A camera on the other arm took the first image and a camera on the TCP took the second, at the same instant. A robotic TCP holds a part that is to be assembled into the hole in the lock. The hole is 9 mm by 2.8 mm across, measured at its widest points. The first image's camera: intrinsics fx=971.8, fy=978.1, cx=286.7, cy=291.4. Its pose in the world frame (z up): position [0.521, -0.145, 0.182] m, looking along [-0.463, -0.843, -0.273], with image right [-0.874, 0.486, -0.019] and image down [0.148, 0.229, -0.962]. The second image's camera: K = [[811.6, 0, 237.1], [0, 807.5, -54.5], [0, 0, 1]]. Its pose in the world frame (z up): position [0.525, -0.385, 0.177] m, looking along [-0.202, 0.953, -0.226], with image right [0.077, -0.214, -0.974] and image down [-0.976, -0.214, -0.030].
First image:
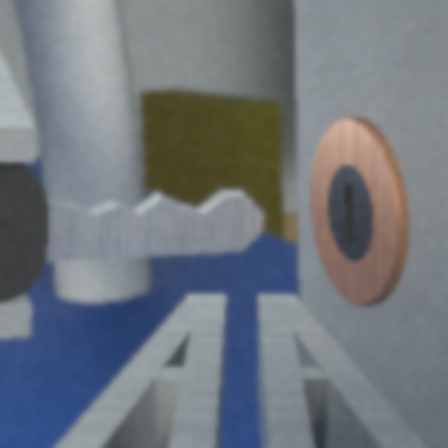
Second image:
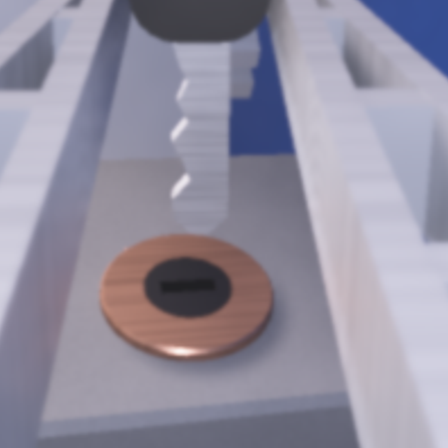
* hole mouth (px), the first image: (349, 213)
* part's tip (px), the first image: (259, 219)
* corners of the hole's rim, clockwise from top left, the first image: (345, 182), (354, 185), (354, 244), (345, 240)
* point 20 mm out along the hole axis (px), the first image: (227, 227)
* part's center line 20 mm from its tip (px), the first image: (130, 224)
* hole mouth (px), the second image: (187, 286)
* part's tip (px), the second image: (199, 229)
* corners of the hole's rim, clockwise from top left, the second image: (159, 282), (213, 278), (216, 290), (161, 293)
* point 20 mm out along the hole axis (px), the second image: (197, 180)
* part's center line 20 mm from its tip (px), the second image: (199, 113)
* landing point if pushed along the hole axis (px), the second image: (192, 300)
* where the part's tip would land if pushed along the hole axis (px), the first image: (339, 210)
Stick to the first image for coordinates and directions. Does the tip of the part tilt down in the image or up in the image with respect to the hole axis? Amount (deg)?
down, 4°
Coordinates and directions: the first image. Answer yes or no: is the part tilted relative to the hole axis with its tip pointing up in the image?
no
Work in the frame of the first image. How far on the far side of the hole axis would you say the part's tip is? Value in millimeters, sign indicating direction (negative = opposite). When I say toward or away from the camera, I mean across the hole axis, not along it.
3.4
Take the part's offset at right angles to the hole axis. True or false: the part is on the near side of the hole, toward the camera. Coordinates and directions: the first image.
False
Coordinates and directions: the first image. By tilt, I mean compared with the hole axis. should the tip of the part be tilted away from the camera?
no
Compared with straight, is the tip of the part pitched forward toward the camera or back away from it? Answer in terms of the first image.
The tip is pitched back away from the camera.
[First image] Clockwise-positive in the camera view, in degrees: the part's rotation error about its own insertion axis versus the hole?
10°
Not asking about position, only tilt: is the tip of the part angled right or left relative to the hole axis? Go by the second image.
right
